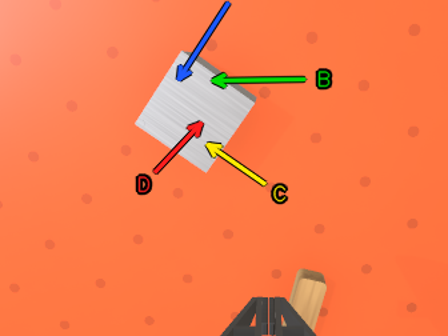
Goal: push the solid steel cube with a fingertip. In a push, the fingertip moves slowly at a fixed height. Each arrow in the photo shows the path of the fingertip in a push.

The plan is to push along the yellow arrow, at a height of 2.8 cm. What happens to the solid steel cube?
It slides, and turns clockwise by about 20° (seen from above).
